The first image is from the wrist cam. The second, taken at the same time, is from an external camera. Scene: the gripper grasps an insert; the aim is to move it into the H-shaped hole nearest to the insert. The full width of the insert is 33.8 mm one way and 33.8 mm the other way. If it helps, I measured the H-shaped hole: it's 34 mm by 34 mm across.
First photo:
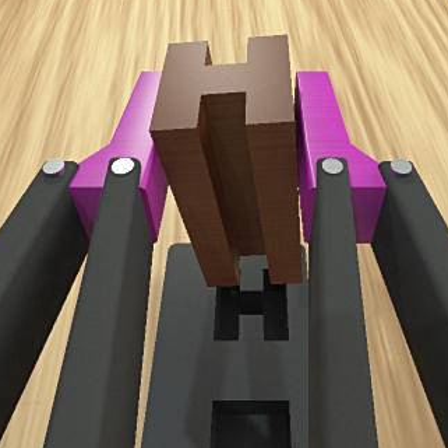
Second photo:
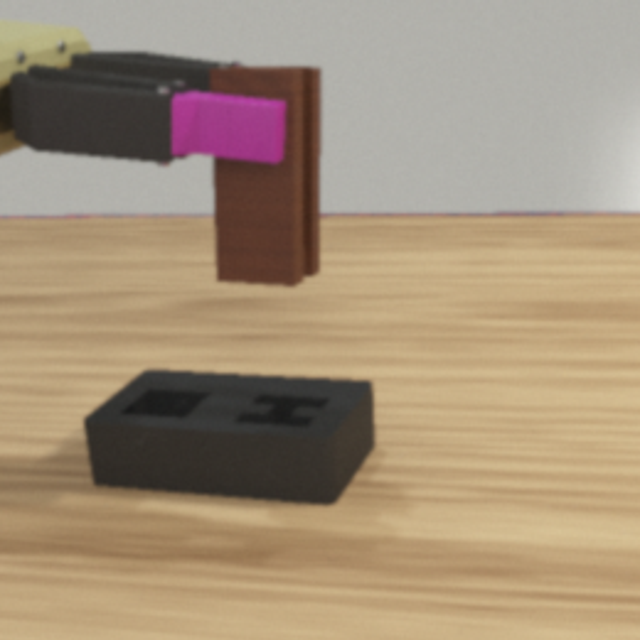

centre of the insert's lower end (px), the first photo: (255, 241)
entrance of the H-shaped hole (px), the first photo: (251, 302)
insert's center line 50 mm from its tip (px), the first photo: (239, 156)
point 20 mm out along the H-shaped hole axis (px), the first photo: (251, 285)
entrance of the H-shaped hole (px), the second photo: (282, 410)
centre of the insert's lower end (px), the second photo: (269, 276)
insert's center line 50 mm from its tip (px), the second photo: (267, 150)
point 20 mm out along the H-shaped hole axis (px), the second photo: (279, 367)
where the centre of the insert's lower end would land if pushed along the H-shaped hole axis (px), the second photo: (279, 411)
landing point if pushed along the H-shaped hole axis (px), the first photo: (255, 304)

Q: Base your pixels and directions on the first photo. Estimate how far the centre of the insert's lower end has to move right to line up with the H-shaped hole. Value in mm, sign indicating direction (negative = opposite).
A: -2

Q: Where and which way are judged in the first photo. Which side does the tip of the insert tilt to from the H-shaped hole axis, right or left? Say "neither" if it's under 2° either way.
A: right

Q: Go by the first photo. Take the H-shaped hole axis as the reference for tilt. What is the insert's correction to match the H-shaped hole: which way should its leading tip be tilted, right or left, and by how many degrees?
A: Left, 5 degrees

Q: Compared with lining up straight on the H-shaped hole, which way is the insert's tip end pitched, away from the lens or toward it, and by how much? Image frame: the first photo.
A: Toward the lens, 2°

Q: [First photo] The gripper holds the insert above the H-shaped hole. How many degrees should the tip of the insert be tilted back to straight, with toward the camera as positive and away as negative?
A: -2°
